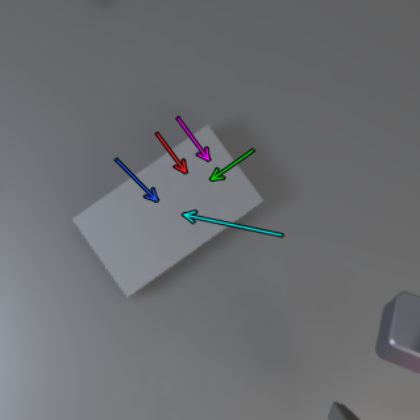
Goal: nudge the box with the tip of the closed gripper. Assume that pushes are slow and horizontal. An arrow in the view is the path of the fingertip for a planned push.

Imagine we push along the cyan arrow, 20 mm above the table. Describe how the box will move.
It slides, and turns counterclockwise by about 15° (seen from above).
